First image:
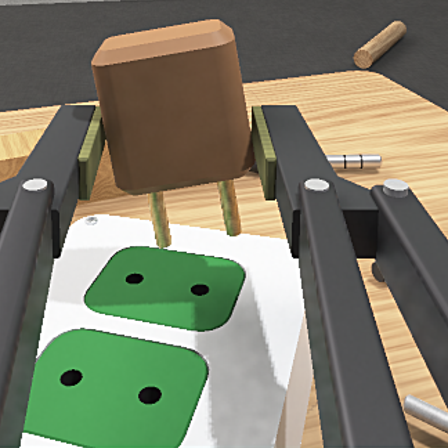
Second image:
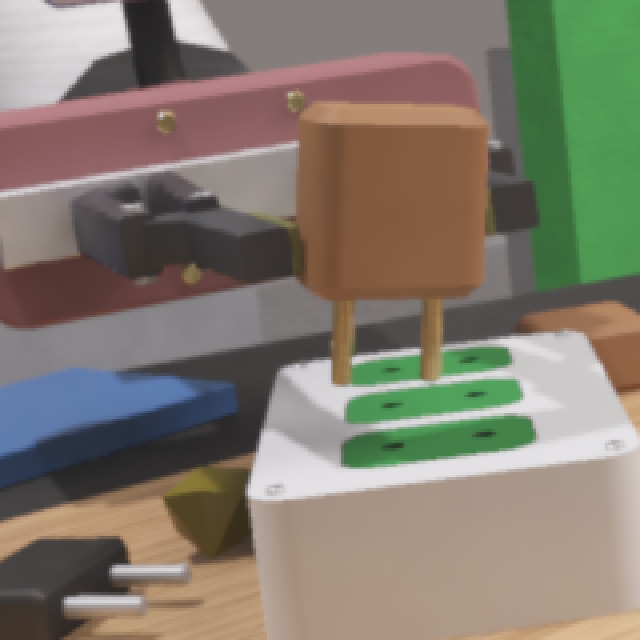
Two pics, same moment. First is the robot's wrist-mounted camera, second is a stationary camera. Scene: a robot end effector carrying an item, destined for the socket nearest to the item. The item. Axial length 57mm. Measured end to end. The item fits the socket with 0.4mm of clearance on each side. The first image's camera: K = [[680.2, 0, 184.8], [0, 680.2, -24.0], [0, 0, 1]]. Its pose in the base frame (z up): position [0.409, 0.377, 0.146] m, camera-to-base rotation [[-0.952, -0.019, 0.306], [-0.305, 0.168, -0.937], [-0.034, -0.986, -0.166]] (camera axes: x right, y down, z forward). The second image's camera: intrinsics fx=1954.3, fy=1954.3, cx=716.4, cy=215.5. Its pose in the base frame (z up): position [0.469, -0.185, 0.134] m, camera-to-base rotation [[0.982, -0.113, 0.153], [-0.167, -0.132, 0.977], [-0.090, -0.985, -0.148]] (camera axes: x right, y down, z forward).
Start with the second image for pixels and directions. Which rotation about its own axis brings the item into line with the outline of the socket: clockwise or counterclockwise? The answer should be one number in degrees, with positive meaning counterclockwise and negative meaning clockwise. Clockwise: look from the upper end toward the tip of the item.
-17.7
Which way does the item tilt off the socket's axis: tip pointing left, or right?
Left
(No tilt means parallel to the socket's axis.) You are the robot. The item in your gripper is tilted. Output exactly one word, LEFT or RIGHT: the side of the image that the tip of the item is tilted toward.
LEFT
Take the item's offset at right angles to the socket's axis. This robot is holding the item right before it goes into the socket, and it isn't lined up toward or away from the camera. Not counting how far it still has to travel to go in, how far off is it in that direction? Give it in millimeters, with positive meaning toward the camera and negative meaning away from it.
+1 mm
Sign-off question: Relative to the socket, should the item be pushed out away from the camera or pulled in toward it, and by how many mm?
Out away from the camera, 1 mm
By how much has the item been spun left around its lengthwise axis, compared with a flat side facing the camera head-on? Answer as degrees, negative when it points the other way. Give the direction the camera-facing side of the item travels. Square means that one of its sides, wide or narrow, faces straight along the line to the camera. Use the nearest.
-18.2
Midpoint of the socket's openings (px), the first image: x=166, y=284
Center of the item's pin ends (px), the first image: x=199, y=239
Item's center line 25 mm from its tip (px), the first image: x=183, y=151
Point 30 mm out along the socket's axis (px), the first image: x=162, y=181
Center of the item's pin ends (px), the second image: x=385, y=382
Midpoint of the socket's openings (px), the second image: x=438, y=440
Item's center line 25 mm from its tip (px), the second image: x=389, y=263
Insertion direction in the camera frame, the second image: [0.09, 0.98, 0.15]
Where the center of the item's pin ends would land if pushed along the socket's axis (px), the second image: x=393, y=448
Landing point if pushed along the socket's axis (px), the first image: x=201, y=286
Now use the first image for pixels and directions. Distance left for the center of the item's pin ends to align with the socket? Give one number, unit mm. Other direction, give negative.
+9
